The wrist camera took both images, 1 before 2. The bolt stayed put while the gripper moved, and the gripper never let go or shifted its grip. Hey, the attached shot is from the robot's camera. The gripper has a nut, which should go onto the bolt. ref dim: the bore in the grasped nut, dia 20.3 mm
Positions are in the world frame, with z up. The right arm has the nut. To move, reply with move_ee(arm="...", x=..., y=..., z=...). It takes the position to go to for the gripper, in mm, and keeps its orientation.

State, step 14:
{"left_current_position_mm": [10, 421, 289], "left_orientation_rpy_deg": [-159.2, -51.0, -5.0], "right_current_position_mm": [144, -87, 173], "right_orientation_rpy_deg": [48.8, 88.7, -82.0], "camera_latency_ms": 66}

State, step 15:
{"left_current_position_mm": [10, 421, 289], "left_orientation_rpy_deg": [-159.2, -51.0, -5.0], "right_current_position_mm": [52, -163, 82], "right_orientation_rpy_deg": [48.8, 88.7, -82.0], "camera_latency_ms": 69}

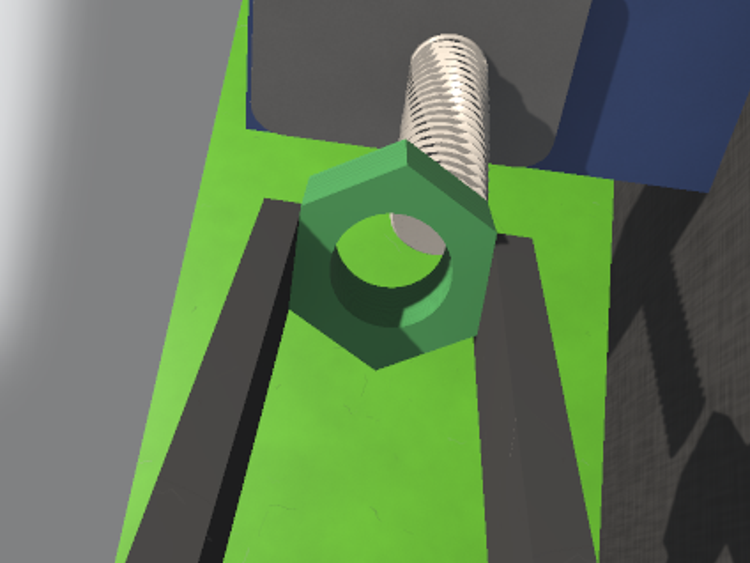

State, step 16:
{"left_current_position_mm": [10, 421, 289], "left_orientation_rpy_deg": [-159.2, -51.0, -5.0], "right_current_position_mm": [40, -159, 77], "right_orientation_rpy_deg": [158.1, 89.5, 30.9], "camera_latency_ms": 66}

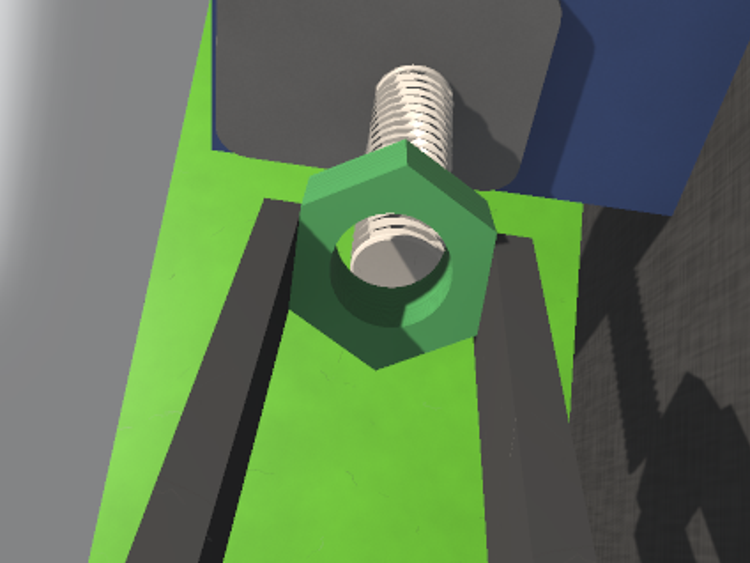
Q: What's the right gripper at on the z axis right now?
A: 77 mm
